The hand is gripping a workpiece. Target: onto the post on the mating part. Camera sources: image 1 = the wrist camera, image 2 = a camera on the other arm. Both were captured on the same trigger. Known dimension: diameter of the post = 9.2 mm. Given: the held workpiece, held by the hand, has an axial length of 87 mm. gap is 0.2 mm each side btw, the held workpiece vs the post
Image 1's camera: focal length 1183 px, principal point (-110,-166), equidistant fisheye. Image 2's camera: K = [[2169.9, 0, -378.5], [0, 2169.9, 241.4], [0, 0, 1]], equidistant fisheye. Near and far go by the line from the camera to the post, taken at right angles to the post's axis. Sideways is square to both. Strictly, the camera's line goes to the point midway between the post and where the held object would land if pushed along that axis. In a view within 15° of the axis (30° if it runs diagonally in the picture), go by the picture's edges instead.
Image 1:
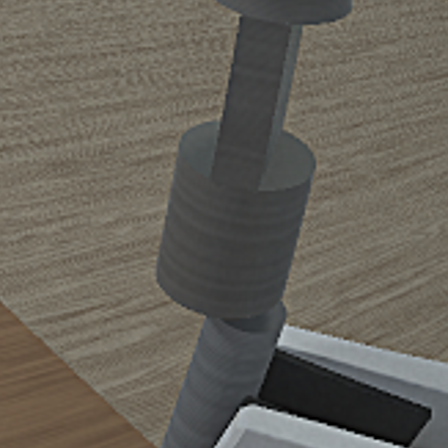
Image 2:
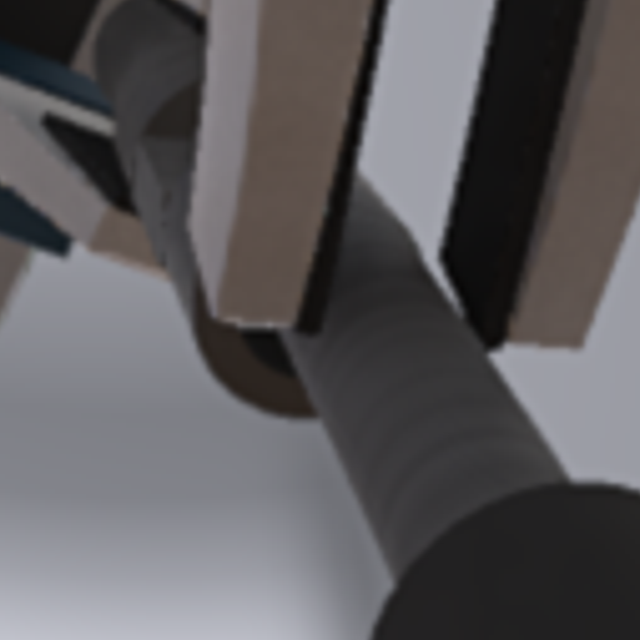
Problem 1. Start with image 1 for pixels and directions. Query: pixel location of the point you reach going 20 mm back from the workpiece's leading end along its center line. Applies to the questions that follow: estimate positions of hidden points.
(252,130)
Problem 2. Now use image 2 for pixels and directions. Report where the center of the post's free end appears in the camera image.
(325,252)
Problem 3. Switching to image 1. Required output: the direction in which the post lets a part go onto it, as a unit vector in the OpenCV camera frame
[-0.10, 0.94, 0.31]
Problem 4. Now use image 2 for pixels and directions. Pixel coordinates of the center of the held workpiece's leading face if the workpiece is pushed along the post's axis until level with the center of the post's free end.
(319,319)
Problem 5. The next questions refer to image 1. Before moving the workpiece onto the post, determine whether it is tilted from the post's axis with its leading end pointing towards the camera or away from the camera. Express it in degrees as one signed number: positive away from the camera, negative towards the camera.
-1.4
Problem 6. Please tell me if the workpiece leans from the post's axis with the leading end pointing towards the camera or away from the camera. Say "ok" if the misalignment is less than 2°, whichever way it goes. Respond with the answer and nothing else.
ok
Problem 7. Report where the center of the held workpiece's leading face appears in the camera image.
(219,280)
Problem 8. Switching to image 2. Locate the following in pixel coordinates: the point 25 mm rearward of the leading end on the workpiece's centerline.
(253,207)
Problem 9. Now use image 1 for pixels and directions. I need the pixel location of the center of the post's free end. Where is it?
(249,307)
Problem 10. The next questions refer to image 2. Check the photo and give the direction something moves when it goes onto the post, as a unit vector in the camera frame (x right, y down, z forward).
[-0.11, 0.32, -0.94]
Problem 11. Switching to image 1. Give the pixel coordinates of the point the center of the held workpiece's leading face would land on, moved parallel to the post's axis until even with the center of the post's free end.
(214,296)
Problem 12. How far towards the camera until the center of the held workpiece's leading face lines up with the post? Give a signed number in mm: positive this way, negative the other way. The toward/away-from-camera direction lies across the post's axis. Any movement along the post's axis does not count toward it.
0
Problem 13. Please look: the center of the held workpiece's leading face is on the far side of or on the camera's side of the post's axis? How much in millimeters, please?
0 mm
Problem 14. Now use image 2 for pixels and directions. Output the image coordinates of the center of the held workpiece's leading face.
(312,305)
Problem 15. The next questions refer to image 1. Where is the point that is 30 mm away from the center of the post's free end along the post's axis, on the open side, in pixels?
(319,85)
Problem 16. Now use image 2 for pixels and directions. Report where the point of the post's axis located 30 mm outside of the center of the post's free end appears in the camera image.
(246,118)
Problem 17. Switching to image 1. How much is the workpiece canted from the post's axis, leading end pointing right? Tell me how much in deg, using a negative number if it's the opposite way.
3.8
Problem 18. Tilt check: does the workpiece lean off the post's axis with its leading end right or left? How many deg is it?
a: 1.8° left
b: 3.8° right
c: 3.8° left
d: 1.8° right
b
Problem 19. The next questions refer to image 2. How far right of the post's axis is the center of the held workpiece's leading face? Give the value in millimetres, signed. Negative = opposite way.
-2
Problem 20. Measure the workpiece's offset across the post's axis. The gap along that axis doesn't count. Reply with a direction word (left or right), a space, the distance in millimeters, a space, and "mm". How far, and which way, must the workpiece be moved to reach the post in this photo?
right 2 mm
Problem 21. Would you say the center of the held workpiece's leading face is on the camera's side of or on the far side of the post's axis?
far side
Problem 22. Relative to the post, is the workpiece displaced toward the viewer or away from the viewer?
Away from the viewer
